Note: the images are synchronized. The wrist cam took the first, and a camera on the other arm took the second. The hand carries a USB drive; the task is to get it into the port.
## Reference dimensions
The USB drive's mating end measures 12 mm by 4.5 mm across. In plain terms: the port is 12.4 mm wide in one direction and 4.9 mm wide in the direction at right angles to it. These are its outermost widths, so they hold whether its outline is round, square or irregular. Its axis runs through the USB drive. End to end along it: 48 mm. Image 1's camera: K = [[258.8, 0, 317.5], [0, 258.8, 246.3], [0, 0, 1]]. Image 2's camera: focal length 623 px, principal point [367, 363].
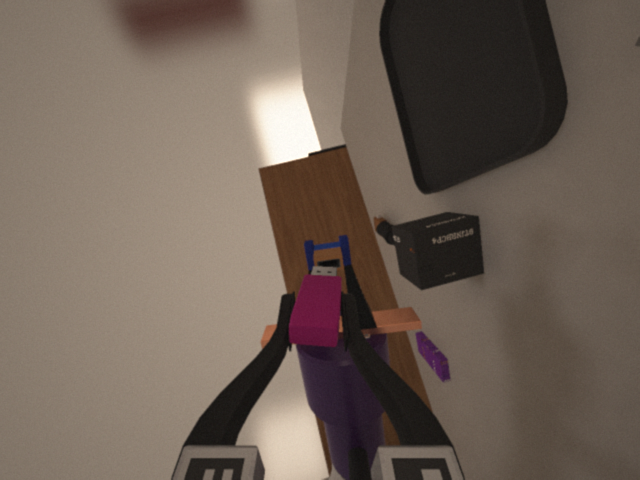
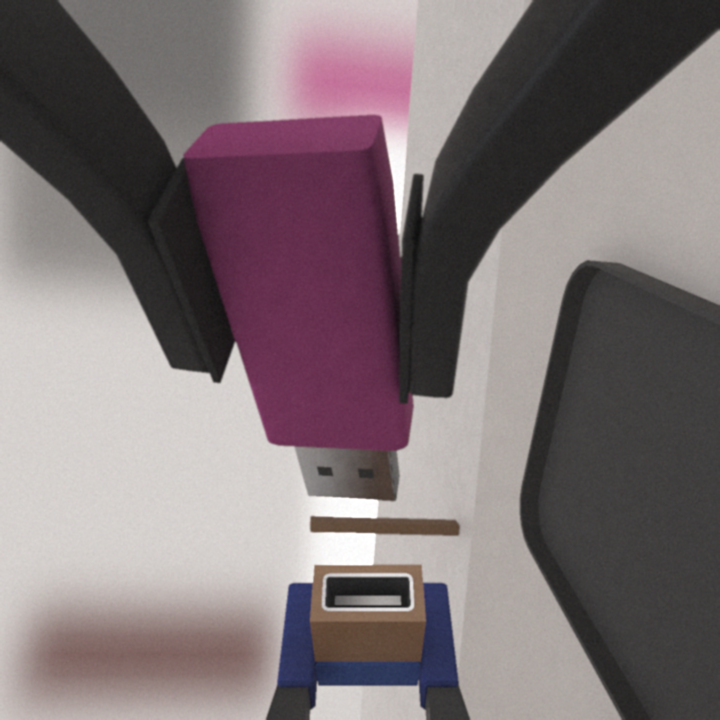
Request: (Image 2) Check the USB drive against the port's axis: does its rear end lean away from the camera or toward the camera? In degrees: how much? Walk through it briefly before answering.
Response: Tip at [354, 486]
30 mm back along its center line: [317, 304]
If it were straight, that would be at [349, 304]
The difference has a component of 2.0 px away from the camera
At about 5.75 px/mm, that's 2.0 / 5.75 = 0.3 mm
Its rear end leans asin(0.3 / 30) = 1° that way, so its tip points toward the camera
So: 1° away
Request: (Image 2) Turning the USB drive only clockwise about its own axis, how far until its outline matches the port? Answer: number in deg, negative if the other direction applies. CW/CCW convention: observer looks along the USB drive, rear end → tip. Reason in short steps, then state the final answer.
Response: Across its tip, its midline runs from [311, 483] to [398, 488]
Matched to the port, that would run from [310, 489] to [398, 483]
So it's rolled about 9° clockwise
So: -9
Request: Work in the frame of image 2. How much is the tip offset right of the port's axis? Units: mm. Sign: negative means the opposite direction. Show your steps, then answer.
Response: Tip at [354, 486], port at [367, 591]
Gap along the axis ≈ 17.9 mm
Pushed straight in, it lands at [355, 558]
Its miss has a component of 11.7 px left
Scale that way ≈ 6.66 px/mm
Offset = 11.7 / 6.66 = 1.8 mm
So: -1.8
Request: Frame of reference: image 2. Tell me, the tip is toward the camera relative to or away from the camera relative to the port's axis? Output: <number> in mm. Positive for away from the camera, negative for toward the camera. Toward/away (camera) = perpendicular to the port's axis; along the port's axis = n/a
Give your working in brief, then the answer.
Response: Image 2: tip at [354, 486], port at [367, 591]
Image 1: tip at [325, 270], port at [328, 264]
Let g be the gap along the axis, d the offset away from image 2's camera, and s the offset to the right in image 2
s ≈ -1.7 mm
In image 2 it looks 13.3 mm out along the axis: 0.48 g + 0.88 d + 0.02 s = 13.3
In image 1 it looks 3.0 mm out along the axis: 0.43 g - 0.9 d - 0.07 s = 3.0
Solving: g = 17.9 mm, d = 5.4 mm
So: 5.4
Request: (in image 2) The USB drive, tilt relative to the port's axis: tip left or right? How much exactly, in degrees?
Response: 6° right
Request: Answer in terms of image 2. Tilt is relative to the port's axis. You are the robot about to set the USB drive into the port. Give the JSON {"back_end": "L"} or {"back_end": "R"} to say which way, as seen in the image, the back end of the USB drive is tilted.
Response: {"back_end": "L"}
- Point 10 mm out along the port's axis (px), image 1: [329, 272]
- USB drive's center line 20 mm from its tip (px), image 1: [321, 291]
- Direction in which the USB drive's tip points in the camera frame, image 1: [0.11, -0.37, 0.92]
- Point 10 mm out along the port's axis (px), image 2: [367, 554]
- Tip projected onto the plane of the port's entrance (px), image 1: [324, 256]
